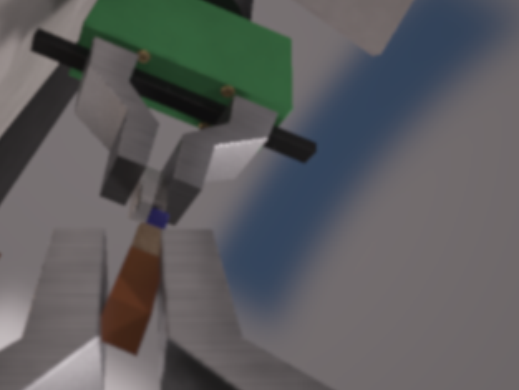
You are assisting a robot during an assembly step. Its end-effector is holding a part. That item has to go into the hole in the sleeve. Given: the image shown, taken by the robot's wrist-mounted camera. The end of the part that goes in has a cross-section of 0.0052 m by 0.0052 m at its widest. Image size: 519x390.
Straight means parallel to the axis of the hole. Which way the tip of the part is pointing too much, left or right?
It points too much to the right.
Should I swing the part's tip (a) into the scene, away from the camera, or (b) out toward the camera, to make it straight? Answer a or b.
b
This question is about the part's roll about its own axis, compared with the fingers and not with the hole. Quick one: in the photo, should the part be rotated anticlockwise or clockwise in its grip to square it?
It should be rotated anticlockwise in its grip.
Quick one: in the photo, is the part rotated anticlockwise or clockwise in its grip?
It's rotated clockwise in its grip.
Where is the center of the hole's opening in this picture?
(147, 212)
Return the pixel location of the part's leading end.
(157, 219)
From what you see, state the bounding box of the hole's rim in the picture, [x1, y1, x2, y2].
[134, 200, 160, 224]
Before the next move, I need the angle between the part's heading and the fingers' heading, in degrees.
34.4 degrees
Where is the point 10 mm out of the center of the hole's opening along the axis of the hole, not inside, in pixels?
(145, 230)
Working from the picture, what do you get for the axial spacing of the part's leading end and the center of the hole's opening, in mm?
4.5 mm
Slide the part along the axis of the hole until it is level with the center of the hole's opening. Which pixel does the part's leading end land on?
(157, 211)
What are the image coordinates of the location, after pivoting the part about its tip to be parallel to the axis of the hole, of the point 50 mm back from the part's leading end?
(155, 364)
